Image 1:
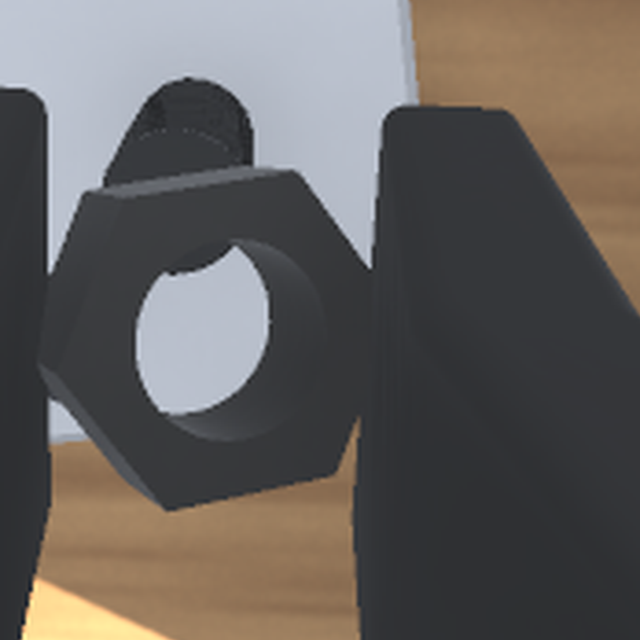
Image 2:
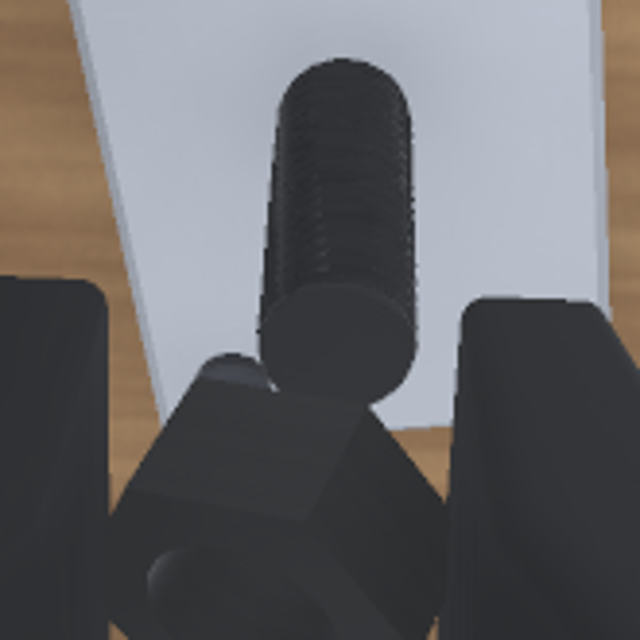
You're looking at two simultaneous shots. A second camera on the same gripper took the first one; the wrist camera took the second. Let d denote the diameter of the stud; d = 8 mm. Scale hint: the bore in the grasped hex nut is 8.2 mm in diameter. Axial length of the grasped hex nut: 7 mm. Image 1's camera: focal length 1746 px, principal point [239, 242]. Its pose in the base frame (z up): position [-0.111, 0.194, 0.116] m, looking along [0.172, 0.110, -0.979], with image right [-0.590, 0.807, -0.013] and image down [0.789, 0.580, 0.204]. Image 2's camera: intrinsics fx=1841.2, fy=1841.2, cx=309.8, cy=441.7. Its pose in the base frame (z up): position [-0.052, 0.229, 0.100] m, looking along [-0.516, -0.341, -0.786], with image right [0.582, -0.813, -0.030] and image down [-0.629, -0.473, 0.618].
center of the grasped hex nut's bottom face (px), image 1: [182, 321]
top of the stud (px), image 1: [175, 202]
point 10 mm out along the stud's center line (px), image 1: [164, 242]
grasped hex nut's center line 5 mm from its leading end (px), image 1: [218, 335]
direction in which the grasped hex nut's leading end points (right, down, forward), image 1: [-0.33, -0.07, 0.94]
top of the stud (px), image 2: [336, 351]
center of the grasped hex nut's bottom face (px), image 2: [306, 500]
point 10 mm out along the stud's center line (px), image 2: [332, 481]
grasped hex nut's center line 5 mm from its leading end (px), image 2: [259, 587]
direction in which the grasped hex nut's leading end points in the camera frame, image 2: [0.37, -0.67, 0.65]
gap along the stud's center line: 14.5 mm
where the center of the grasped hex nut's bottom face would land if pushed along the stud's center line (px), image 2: [315, 305]
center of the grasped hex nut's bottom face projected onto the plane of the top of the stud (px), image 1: [194, 252]
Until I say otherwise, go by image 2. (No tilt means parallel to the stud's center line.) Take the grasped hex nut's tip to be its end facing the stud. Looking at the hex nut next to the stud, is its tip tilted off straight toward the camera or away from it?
Its tip is tilted off toward the camera.
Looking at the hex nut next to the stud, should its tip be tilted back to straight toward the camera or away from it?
Its tip should be tilted back away from the camera.
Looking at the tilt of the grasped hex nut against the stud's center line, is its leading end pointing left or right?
right
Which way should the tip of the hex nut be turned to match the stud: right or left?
Left
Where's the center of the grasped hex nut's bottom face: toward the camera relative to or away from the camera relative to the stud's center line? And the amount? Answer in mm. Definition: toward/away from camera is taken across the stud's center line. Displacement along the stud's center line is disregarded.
2.6 mm toward
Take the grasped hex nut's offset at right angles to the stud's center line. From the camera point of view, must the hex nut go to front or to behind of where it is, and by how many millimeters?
To behind, 2.6 mm
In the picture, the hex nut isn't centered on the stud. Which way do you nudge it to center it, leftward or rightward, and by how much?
Rightward, 1.1 mm
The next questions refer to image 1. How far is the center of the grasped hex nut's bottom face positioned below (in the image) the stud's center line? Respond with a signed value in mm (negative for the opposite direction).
2.6
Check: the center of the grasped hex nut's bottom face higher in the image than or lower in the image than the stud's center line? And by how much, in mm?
2.6 mm lower
